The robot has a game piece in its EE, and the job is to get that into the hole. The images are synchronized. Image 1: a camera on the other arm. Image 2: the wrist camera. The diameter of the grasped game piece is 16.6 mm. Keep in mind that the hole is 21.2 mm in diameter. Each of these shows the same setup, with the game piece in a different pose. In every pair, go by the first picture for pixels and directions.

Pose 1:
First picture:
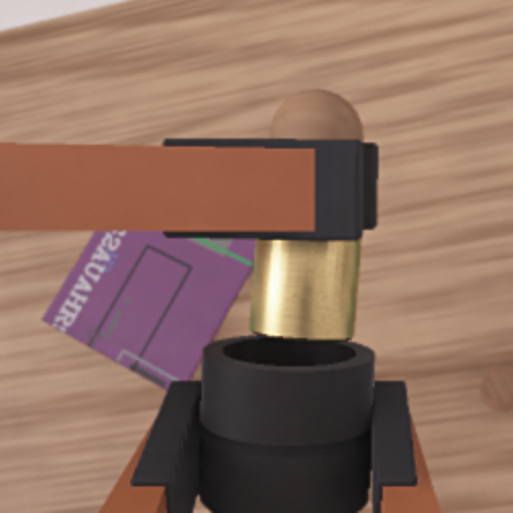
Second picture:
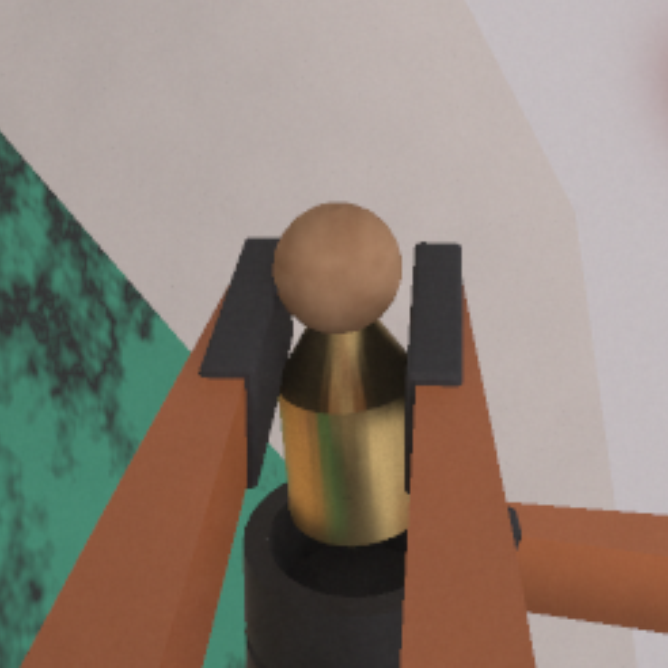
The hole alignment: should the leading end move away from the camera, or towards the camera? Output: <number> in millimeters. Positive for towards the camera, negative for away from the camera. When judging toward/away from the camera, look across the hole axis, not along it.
0
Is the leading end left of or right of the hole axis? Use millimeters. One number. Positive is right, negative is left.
+2
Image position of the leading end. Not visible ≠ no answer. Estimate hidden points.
(301, 334)

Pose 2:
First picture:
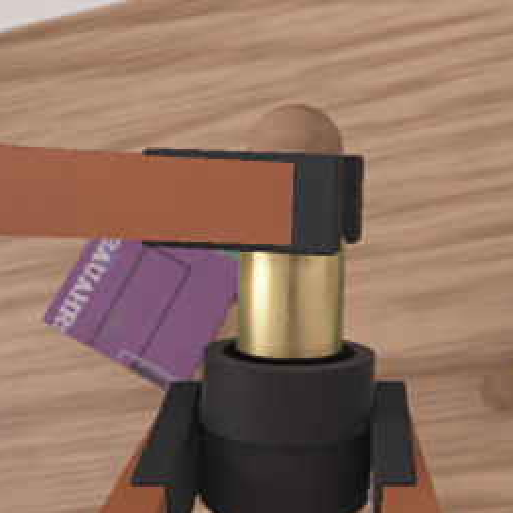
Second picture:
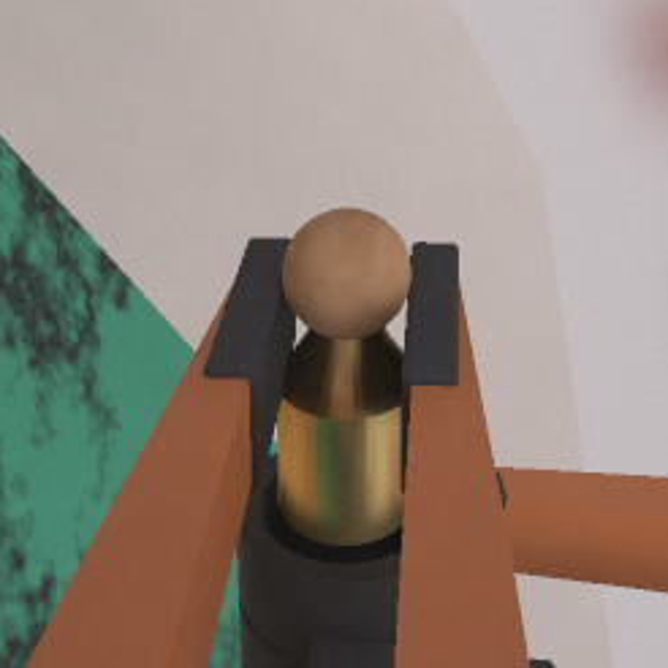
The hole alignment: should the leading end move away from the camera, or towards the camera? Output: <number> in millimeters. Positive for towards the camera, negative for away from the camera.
0
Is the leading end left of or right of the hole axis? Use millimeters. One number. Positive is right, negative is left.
0
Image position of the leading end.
(289, 350)

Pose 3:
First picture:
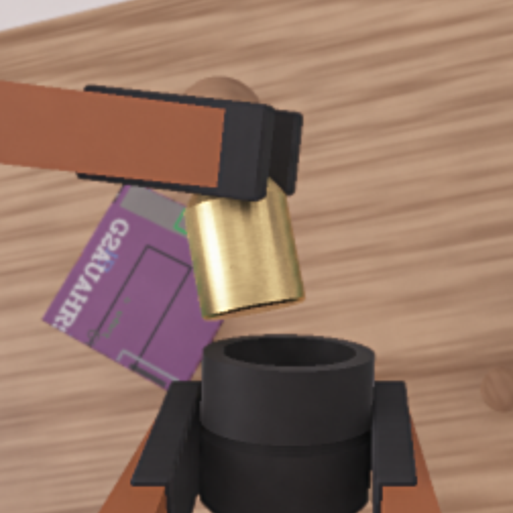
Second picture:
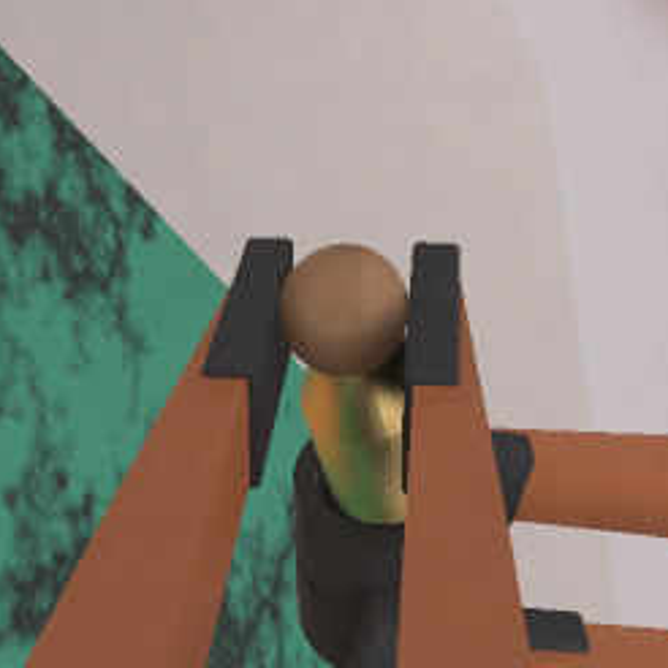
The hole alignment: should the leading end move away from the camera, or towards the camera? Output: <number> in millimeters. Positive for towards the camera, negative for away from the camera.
+1
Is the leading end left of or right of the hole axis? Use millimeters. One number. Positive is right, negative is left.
-6
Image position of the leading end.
(255, 311)

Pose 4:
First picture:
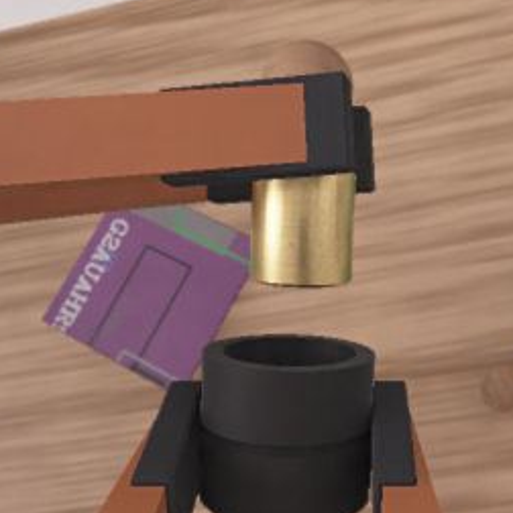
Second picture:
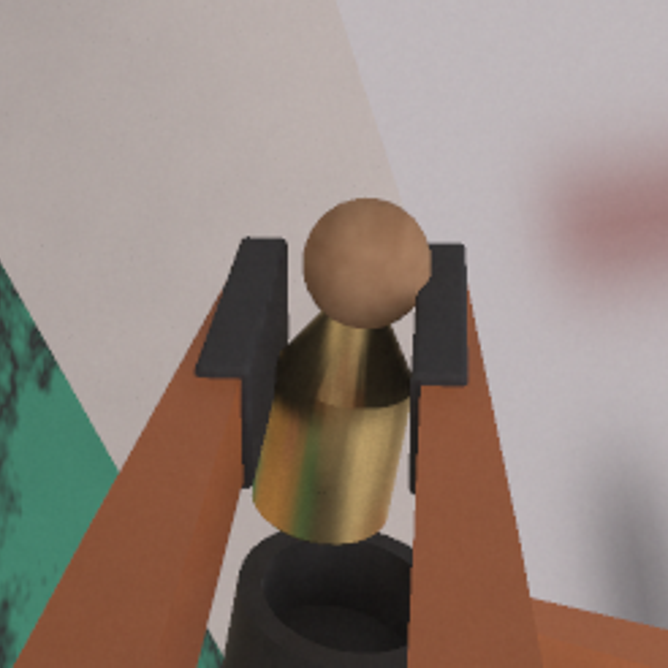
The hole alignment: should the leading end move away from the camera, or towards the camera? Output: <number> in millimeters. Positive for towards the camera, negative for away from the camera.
+5
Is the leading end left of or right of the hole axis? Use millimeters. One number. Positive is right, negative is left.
+1
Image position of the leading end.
(300, 280)

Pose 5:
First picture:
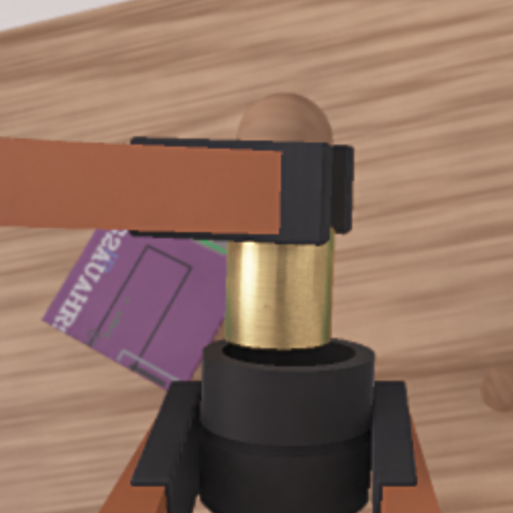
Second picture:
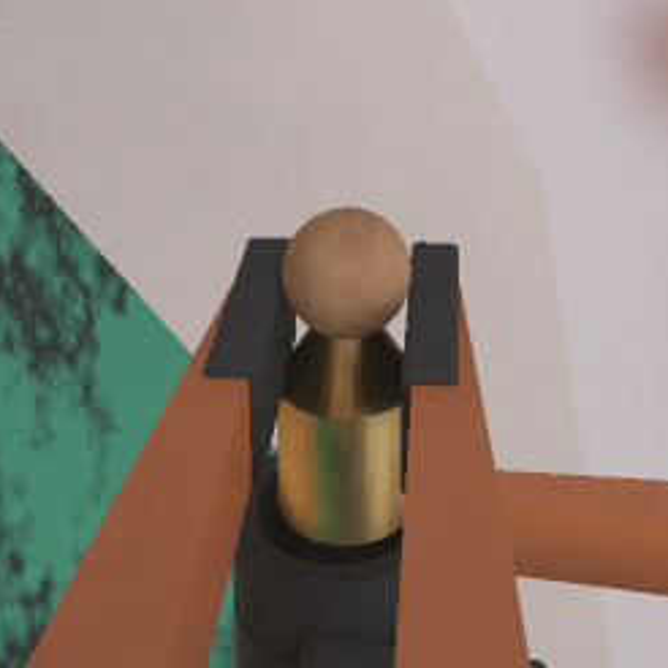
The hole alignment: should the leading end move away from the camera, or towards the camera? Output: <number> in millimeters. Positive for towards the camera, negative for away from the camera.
-1
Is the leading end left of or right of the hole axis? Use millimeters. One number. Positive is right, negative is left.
-2
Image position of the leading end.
(278, 340)
